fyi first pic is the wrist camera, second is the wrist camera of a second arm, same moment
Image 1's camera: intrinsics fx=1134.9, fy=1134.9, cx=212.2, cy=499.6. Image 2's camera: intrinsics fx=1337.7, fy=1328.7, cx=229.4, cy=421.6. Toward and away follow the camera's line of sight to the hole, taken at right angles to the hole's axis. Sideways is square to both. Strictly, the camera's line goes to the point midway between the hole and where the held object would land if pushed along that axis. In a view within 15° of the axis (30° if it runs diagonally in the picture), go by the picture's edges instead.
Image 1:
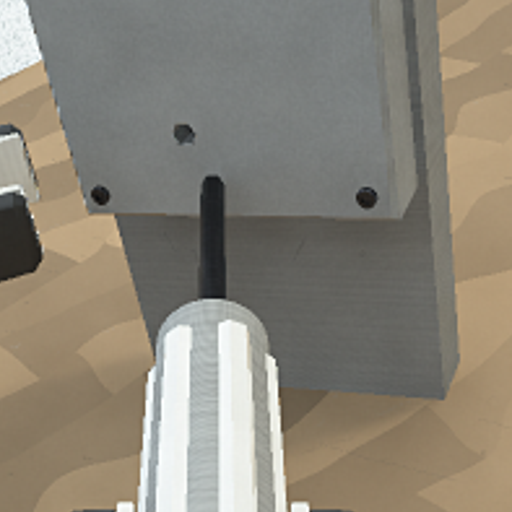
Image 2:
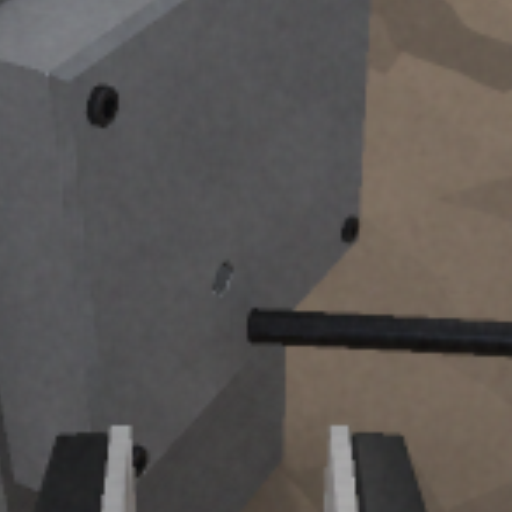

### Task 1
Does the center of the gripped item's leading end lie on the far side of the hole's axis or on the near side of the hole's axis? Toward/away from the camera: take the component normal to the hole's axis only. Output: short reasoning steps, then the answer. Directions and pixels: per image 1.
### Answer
Image 1: tip at (212, 184), hole at (183, 135)
Image 2: tip at (248, 325), hole at (223, 279)
Let g be the gap along the axis, d the offset away from image 1's camera, and s the offset to the right in image 1
s ≈ 10.1 mm
In image 1 it looks 3.3 mm out along the axis: 0.59 g + 0.81 d - 0.03 s = 3.3
In image 2 it looks 5.0 mm out along the axis: 0.9 g - 0.05 d + 0.42 s = 5.0
Solving: g = 1.0 mm, d = 3.7 mm
So: far side
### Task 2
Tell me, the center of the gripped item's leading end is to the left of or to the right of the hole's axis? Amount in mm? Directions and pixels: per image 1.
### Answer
10.1 mm right
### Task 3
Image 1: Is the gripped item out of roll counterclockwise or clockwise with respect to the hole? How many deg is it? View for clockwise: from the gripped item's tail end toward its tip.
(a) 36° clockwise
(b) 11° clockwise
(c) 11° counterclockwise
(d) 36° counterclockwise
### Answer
b
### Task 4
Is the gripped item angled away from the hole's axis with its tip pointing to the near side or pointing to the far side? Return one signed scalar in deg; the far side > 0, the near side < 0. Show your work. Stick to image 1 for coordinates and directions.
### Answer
Tip at (212, 184)
50 mm back along its center line: (212, 319)
If it were straight, that would be at (102, 331)
The difference has a component of 62.4 px to the near side
At about 4.37 px/mm, that's 62.4 / 4.37 = 14.3 mm
Its tail end leans asin(14.3 / 50) = 17° that way, so its tip points to the far side
So: +17
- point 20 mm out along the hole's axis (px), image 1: (141, 186)
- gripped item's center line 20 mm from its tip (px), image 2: (403, 333)
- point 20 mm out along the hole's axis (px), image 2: (369, 326)
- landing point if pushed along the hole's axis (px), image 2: (241, 323)
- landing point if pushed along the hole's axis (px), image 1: (214, 181)
